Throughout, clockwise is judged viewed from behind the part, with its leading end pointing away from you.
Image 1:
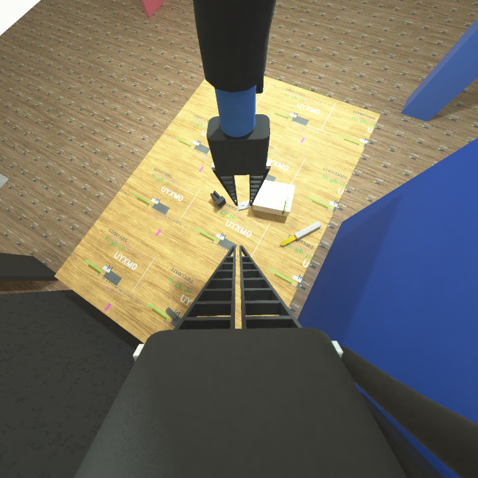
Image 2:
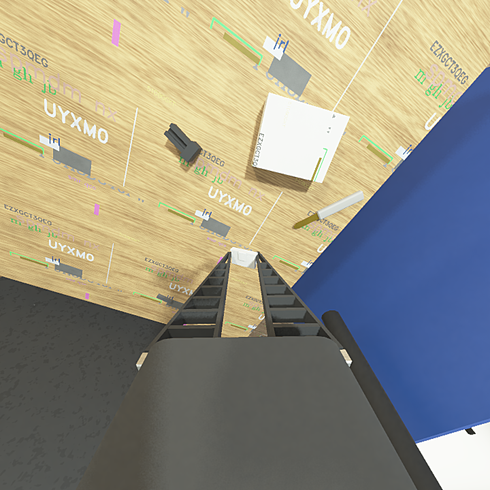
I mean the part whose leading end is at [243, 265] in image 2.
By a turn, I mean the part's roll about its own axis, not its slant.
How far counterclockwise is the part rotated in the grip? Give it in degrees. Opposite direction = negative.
-26
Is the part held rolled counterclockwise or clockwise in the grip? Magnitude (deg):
26° clockwise
